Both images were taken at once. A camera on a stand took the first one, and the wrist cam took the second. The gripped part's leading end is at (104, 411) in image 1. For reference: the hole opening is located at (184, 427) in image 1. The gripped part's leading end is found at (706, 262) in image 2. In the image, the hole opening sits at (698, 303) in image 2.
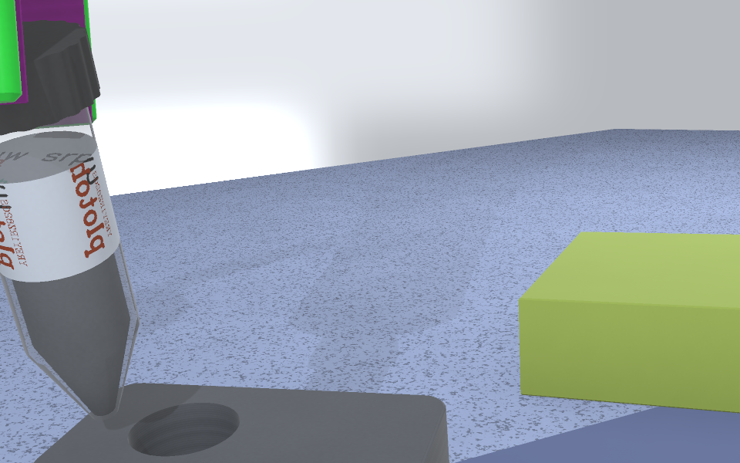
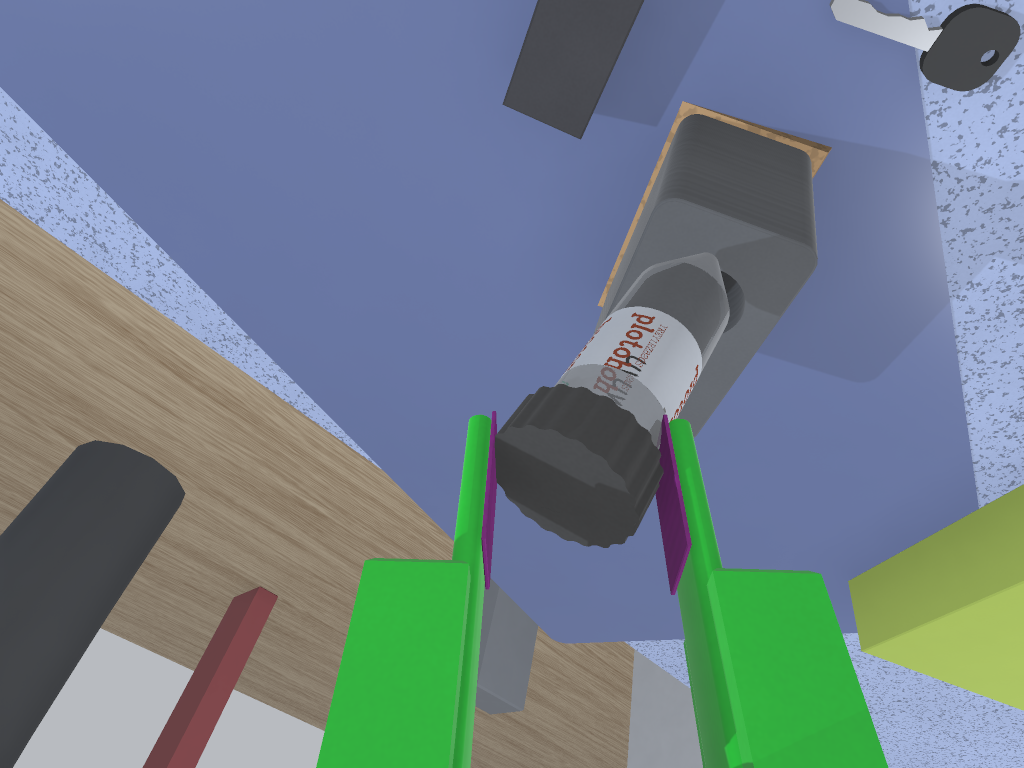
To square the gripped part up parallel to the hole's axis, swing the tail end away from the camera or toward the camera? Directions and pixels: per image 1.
Away

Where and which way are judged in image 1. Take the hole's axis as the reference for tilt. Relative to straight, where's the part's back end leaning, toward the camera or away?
It's leaning toward the camera.

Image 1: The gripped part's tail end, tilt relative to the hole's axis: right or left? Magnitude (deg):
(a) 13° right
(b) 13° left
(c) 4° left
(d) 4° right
c

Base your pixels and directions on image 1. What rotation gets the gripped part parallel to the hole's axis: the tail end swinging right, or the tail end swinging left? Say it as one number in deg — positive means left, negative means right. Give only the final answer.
-4

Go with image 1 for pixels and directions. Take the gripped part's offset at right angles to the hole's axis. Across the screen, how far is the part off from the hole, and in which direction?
15 mm to the left
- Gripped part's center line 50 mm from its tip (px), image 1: (45, 199)
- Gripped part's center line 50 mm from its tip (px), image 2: (627, 384)
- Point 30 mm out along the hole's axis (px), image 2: (687, 376)
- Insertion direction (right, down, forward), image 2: [0.30, -0.66, 0.69]
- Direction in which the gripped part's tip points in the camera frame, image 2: [0.50, -0.60, 0.62]
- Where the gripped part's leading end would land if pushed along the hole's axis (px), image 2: (708, 251)
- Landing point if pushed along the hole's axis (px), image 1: (108, 434)
